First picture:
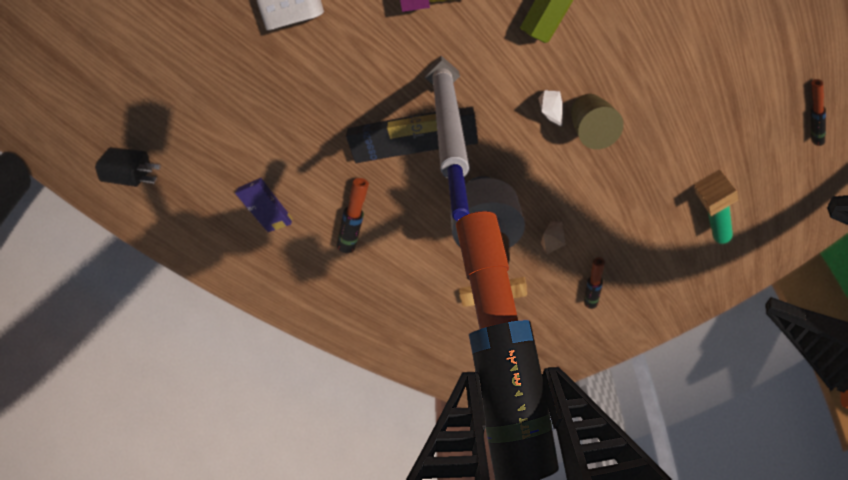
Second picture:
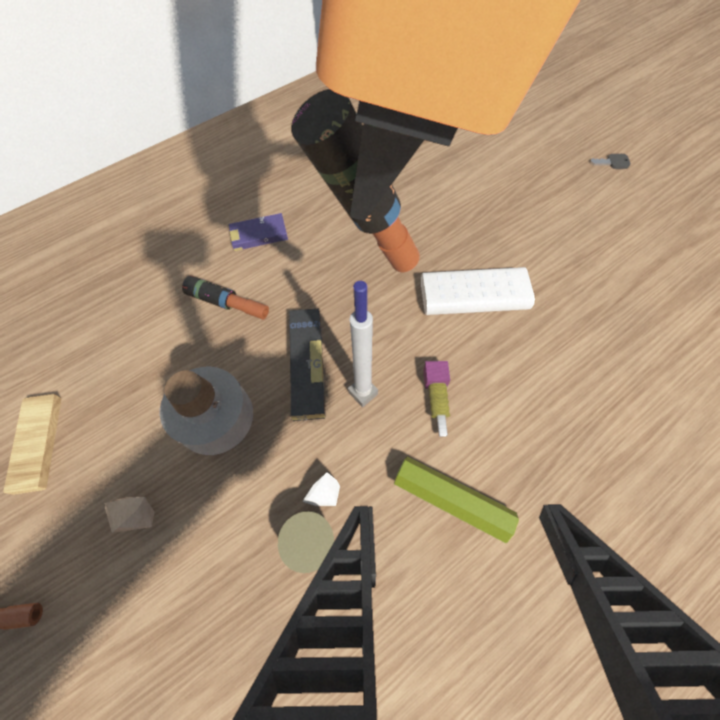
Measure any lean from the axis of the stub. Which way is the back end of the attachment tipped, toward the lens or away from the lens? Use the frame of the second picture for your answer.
Toward the lens
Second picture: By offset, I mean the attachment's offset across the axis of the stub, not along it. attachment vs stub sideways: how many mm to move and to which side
20.0 mm, left
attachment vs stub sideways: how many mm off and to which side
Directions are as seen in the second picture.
20.0 mm, right
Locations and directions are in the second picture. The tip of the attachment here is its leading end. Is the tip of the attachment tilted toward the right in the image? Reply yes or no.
yes
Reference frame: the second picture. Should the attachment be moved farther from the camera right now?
Yes
